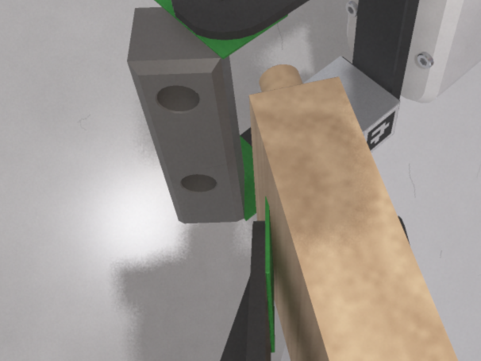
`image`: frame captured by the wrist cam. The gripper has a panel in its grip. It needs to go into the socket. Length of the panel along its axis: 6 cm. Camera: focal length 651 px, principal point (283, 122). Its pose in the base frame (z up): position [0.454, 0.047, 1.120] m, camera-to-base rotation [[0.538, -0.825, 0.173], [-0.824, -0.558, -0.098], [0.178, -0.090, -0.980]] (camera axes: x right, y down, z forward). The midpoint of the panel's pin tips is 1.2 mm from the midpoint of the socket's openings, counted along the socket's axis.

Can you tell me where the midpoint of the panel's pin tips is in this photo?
(278, 128)
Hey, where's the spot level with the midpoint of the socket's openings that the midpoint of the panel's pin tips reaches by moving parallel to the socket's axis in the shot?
(278, 123)
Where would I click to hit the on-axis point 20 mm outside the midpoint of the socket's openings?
(183, 229)
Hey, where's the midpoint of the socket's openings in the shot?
(189, 145)
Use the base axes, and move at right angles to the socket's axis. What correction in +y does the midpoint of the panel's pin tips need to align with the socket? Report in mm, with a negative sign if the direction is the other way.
12.7
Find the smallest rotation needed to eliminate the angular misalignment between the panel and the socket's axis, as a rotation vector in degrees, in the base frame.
[-4, -6, -11]
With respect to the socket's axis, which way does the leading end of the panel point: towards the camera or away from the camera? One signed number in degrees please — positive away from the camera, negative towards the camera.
1.9
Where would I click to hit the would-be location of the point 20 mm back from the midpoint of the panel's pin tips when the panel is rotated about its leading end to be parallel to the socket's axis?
(281, 214)
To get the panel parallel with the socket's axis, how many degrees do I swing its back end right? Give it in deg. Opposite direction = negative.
-13.2
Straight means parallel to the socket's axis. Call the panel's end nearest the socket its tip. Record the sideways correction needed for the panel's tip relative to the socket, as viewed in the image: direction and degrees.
Right, 13.2°
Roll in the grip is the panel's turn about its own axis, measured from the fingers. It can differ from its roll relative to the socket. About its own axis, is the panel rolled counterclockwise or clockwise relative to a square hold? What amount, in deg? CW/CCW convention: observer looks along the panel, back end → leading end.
1.3 deg clockwise
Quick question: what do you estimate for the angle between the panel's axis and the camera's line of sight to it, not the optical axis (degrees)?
54.7
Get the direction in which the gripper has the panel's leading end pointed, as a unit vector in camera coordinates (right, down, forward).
[-0.26, -0.77, 0.58]
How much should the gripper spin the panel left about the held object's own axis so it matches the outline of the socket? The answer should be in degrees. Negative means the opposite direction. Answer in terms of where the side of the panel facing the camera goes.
1.4
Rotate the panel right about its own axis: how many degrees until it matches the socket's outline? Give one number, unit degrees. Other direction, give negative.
-1.4
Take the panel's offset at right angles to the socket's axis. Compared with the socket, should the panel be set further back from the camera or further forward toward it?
Further back
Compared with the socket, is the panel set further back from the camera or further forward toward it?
Further forward
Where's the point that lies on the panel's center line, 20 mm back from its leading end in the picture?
(305, 210)
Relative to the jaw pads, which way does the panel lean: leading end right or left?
left
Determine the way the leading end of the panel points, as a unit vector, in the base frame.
[0.60, 0.59, -0.55]
